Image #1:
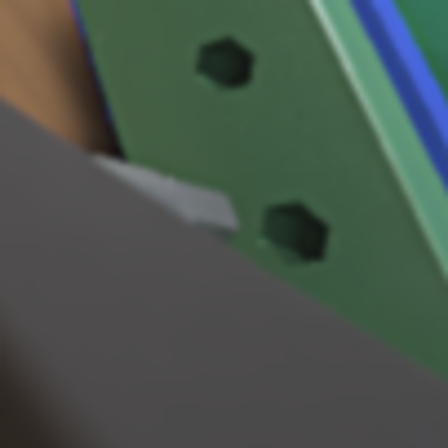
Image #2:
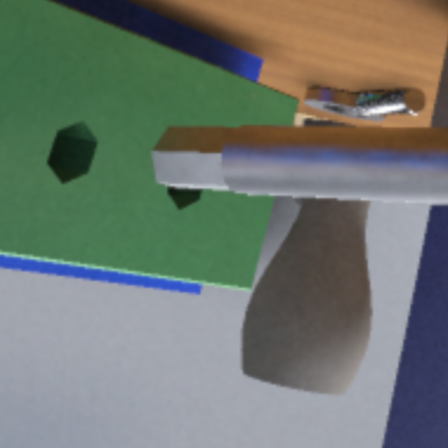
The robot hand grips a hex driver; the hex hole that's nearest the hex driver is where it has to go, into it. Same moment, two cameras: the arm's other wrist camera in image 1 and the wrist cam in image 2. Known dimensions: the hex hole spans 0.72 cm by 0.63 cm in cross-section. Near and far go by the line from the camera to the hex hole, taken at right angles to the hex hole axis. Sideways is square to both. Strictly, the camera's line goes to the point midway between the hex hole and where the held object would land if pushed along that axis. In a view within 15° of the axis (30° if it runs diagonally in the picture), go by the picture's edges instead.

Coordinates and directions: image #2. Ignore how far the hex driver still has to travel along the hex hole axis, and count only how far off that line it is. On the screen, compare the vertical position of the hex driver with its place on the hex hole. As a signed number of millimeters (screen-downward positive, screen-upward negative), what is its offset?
-1.3 mm

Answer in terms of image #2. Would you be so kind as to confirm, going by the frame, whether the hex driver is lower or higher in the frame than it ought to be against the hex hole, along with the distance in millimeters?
Higher, 1.3 mm

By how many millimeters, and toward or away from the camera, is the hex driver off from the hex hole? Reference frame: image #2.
1.1 mm toward the camera.

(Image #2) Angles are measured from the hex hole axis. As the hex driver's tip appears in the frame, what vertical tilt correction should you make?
Tip tilted up

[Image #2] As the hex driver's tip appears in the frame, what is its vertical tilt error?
Tip tilted down
